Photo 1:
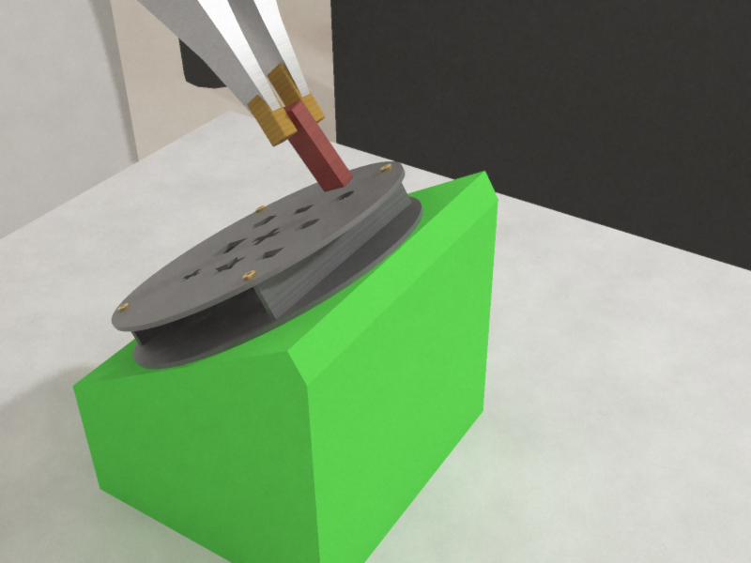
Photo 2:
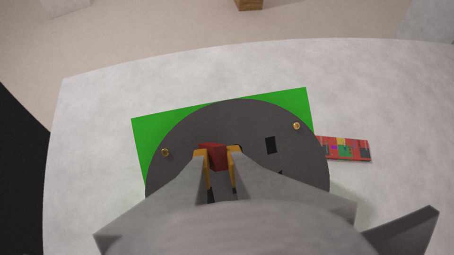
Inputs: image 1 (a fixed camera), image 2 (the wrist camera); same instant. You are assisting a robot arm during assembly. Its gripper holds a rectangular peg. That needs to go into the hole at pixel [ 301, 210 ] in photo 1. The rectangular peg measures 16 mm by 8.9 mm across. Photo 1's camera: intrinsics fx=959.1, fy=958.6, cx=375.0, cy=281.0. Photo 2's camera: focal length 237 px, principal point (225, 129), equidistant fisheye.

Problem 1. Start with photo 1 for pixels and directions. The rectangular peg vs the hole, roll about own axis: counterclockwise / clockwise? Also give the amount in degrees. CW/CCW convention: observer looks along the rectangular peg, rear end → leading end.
4° clockwise
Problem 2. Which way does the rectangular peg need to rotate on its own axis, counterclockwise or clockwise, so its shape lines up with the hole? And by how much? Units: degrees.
4° counterclockwise
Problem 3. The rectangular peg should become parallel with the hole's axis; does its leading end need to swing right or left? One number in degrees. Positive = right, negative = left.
-7
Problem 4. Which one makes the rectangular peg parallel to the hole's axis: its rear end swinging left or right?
Right
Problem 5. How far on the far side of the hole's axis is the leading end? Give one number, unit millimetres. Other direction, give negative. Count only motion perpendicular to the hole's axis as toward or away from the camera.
-31.2
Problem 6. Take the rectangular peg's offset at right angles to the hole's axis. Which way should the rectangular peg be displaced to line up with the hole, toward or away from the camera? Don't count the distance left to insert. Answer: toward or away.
away
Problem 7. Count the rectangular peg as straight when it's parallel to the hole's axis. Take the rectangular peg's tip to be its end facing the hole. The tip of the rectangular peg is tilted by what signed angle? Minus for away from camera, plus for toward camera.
-7°
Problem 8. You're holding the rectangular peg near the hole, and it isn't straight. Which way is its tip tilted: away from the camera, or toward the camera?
away
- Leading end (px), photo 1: (339, 184)
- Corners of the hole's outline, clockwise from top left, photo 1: (286, 216), (296, 209), (315, 203), (306, 210)
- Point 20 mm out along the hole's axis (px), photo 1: (284, 178)
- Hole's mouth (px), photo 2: (208, 196)
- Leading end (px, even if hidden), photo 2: (204, 152)
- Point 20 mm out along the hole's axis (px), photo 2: (209, 203)
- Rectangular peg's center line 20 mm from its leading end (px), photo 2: (210, 154)
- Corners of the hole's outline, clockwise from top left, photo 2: (201, 188), (211, 186), (215, 203), (205, 205)
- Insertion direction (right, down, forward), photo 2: [-0.13, -0.02, 0.99]
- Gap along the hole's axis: 8.1 mm
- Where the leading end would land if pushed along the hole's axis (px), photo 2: (204, 151)
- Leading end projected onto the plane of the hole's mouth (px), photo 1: (346, 198)
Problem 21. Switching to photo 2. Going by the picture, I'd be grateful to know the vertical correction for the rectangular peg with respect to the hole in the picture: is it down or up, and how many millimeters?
Down, 39.5 mm
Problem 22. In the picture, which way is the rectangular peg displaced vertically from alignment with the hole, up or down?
Up
